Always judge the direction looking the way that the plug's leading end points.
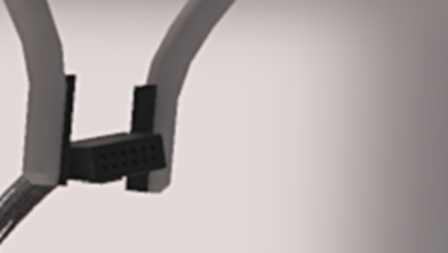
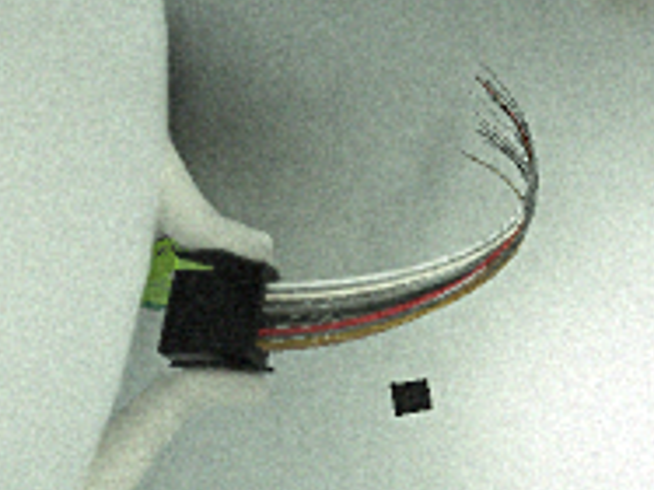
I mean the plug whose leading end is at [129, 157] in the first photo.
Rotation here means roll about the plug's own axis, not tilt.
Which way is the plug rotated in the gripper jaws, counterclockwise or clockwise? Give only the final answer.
clockwise

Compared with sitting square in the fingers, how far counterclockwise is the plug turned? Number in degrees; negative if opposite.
-14
